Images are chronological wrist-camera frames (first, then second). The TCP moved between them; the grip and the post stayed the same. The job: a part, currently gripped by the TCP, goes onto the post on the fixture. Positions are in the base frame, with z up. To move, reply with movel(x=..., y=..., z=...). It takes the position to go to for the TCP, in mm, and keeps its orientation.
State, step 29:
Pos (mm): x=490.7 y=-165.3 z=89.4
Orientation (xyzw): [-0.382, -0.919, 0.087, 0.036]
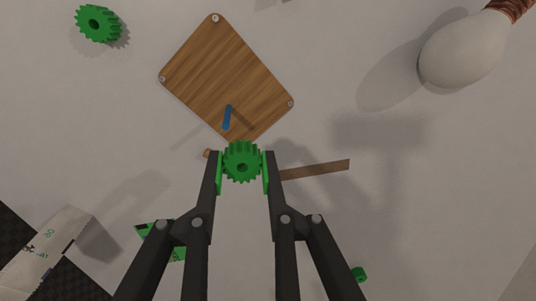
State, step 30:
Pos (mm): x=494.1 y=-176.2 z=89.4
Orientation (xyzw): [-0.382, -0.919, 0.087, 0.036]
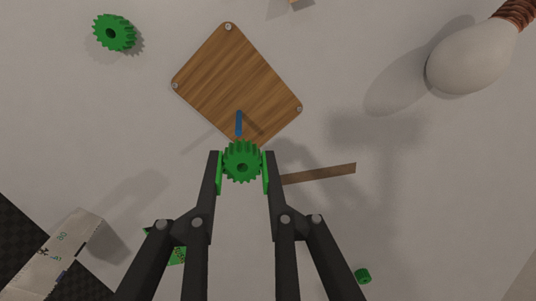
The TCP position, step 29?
x=490.7 y=-165.3 z=89.4
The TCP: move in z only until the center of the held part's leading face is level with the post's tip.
movel(x=494.1, y=-176.2, z=56.6)
